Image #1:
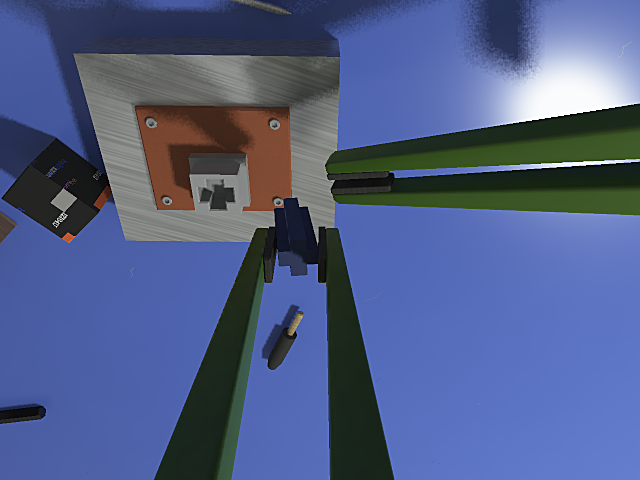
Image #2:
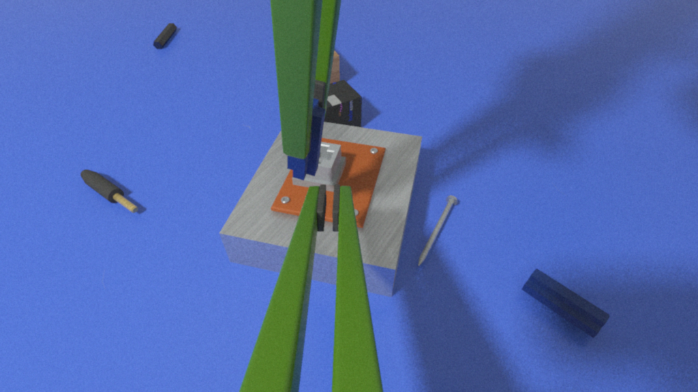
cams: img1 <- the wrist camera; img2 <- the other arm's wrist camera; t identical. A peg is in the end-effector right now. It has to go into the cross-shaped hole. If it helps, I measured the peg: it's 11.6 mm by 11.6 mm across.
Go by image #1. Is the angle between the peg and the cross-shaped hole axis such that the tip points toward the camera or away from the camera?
Away

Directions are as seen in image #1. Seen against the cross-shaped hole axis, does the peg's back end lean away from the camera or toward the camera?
Toward

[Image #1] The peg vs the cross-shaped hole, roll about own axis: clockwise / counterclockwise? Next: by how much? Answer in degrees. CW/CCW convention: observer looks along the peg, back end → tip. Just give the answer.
Counterclockwise, 1 degree

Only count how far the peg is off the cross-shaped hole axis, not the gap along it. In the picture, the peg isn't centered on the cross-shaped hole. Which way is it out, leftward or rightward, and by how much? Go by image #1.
Rightward, 27.6 mm

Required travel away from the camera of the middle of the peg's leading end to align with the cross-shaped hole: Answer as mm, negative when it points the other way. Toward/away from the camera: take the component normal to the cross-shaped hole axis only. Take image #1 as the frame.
+10.3

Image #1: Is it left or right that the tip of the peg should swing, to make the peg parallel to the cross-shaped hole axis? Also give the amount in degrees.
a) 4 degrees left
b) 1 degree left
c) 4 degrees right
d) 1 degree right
c

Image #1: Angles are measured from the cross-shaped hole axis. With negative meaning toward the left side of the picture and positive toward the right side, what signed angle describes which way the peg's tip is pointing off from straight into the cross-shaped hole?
-4°
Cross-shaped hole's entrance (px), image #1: [216, 195]
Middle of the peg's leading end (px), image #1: [291, 213]
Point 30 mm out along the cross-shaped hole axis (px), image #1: [200, 242]
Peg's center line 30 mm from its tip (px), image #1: [298, 253]
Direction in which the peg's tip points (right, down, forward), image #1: [-0.12, -0.43, 0.89]
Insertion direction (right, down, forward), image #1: [0.00, -0.59, 0.81]
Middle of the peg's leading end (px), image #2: [302, 168]
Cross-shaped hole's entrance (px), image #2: [318, 153]
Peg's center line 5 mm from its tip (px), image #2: [303, 160]
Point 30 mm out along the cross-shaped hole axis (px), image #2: [314, 100]
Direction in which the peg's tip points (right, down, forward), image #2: [-0.14, 0.56, 0.82]
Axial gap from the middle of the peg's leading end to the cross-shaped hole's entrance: 16.9 mm
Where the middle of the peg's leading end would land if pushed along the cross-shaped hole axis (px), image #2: [306, 196]
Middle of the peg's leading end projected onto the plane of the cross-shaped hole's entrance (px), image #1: [293, 188]

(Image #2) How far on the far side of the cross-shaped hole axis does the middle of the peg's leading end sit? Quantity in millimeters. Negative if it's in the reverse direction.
-28.4

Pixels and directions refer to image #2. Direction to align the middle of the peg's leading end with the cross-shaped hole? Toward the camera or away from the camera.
Away
